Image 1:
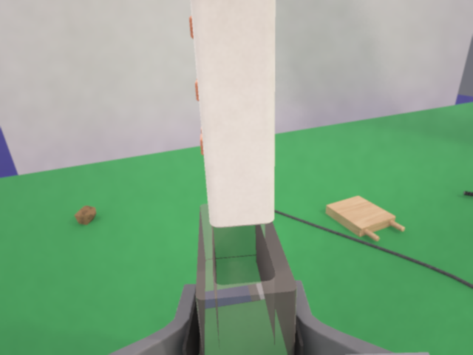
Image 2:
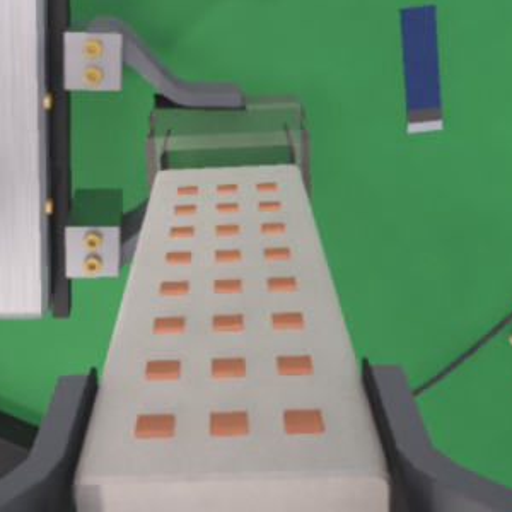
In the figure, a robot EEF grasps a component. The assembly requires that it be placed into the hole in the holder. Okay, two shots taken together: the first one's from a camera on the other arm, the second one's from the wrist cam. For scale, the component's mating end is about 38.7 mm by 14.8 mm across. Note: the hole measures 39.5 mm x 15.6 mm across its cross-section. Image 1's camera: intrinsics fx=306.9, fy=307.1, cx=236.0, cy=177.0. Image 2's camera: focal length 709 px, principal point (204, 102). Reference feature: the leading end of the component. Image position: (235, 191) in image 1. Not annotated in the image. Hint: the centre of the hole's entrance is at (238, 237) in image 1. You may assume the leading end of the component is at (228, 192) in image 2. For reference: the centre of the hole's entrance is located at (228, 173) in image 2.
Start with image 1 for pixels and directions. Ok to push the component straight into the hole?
Yes. It's lined up and straight, so guide it straight in.

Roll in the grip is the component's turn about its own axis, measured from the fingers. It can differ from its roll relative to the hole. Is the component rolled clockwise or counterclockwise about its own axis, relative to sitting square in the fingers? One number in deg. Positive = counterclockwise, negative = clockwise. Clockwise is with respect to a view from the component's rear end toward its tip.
0

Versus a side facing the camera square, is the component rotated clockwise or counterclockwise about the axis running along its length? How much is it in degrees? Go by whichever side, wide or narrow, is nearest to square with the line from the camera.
counterclockwise, 4 deg
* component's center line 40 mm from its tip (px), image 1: (228, 34)
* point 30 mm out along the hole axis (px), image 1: (233, 140)
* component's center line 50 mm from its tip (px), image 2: (229, 283)
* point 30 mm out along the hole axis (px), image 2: (228, 214)
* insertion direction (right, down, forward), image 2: [0.03, -0.25, 0.97]
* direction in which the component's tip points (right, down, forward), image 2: [0.03, -0.25, 0.97]
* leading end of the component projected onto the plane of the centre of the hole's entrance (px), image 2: (228, 173)
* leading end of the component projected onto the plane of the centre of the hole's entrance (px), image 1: (238, 237)
